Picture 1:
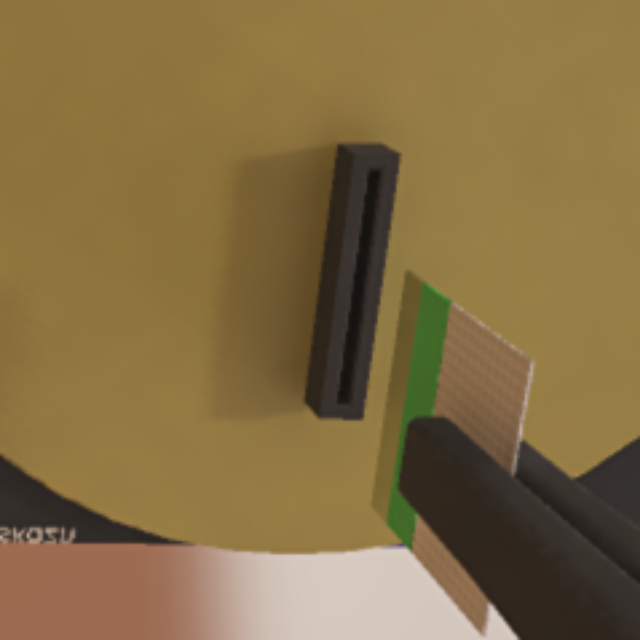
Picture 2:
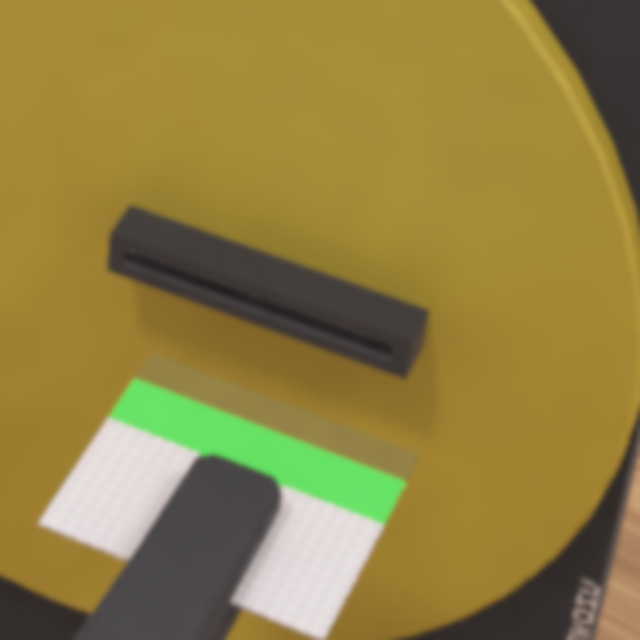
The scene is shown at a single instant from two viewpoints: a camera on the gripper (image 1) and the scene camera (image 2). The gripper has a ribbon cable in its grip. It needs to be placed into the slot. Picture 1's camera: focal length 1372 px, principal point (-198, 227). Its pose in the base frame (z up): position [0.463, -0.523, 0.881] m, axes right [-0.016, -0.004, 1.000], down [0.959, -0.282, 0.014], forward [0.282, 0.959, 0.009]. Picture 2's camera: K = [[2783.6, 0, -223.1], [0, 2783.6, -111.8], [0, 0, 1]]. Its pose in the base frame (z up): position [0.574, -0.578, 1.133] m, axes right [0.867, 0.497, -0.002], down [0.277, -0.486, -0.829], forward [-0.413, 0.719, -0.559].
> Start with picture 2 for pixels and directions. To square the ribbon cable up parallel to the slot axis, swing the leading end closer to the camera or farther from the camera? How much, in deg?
0 degrees

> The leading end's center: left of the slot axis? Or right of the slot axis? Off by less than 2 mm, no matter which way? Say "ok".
Right

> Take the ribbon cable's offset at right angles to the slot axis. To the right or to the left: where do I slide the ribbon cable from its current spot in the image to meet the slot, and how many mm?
To the left, 7 mm
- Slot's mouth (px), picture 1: (359, 290)
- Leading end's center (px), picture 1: (390, 391)
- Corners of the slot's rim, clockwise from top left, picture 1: (369, 170), (382, 170), (349, 405), (337, 404)
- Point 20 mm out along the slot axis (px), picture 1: (439, 356)
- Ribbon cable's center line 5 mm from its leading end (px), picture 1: (410, 410)
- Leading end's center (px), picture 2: (282, 404)
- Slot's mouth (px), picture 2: (254, 304)
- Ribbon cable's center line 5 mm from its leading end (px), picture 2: (262, 437)
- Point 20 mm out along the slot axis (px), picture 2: (174, 431)
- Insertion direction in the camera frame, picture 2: [0.50, -0.49, 0.72]
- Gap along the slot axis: 11 mm
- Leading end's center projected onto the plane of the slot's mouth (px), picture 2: (325, 332)
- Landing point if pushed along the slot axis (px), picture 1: (348, 351)

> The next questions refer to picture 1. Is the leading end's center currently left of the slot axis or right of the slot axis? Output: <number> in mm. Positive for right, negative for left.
0
